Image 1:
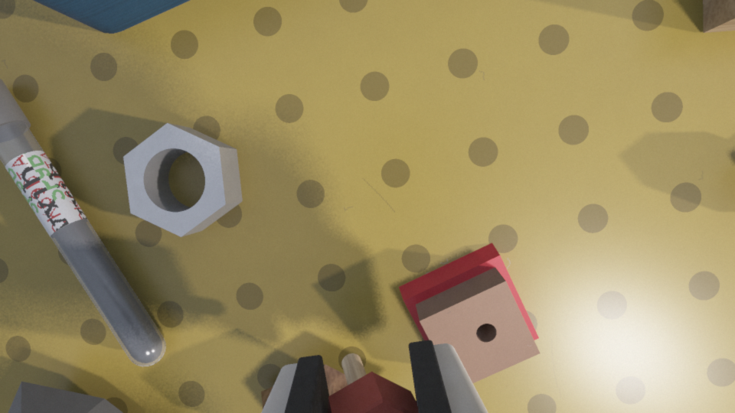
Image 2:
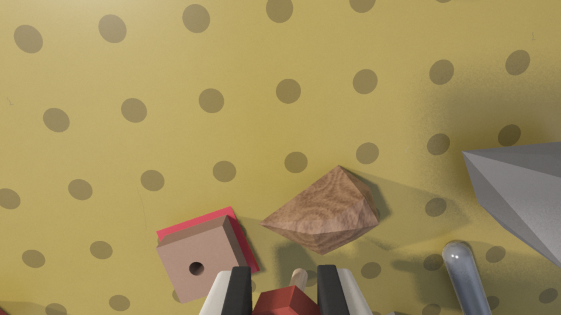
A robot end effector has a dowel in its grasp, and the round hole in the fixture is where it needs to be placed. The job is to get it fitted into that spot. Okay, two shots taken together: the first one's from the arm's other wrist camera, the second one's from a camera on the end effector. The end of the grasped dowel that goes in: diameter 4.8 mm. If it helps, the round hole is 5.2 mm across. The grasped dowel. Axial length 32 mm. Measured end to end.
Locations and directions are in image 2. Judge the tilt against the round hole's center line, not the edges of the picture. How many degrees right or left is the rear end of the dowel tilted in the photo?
11° left.
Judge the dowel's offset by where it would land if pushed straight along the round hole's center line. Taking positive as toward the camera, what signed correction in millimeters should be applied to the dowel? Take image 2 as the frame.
-6.6 mm
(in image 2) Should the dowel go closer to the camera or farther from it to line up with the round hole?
Farther
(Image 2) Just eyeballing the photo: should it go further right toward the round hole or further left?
It should go further left.
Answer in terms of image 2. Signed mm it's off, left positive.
-34.1 mm
